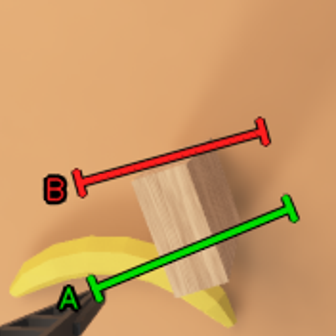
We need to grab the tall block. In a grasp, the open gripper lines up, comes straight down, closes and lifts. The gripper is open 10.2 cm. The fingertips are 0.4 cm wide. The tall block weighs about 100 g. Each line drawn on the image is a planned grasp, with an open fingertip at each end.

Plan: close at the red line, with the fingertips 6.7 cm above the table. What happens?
It's held firmly, and lifts cleanly.
